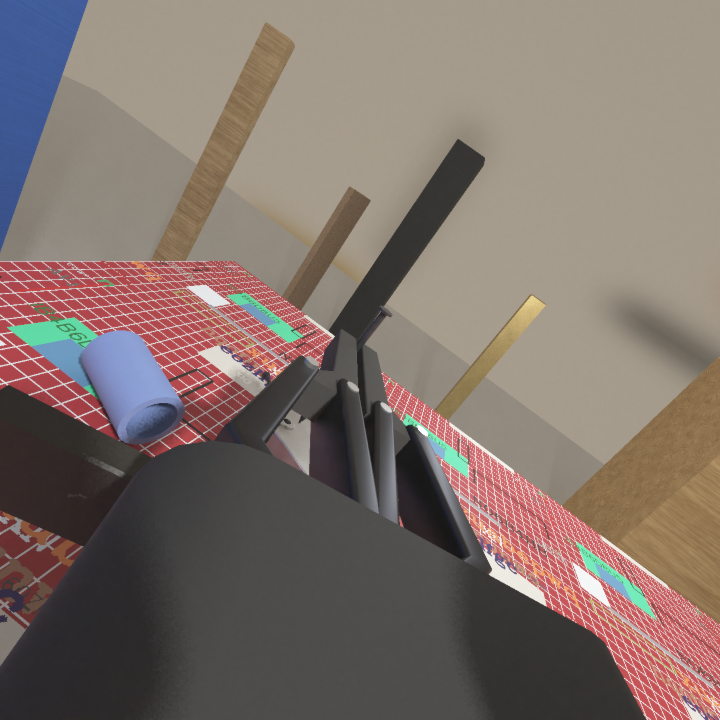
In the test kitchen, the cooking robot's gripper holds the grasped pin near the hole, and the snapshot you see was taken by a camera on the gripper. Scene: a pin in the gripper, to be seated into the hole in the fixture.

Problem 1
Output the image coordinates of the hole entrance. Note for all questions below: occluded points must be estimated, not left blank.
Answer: (287, 421)

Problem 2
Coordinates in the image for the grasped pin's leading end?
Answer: (298, 423)

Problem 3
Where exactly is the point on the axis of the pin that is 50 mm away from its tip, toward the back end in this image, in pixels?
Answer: (362, 340)

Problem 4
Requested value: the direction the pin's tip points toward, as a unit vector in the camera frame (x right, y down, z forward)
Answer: [-0.59, 0.74, 0.32]

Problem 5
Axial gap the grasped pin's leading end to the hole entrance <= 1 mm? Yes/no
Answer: no

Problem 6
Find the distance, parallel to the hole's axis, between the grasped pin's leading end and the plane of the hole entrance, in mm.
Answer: 6.2 mm

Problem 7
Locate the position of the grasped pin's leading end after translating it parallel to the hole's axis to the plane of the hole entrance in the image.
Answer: (291, 433)

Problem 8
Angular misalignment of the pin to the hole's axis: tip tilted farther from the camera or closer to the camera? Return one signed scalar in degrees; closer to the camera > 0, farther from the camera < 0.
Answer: 0

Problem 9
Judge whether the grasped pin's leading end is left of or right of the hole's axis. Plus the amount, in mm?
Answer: right, 4.8 mm

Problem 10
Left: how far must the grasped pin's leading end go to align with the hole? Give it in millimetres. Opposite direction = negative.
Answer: 4.8

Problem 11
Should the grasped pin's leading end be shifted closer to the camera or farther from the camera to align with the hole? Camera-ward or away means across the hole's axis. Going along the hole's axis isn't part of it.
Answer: farther

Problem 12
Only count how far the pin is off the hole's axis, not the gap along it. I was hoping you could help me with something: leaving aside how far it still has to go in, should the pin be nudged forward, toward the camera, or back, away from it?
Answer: back

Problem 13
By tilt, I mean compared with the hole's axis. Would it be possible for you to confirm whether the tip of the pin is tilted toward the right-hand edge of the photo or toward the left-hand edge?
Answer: It is tilted toward the left-hand edge.

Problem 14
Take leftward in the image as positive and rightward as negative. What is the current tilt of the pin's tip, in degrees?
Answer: 2°
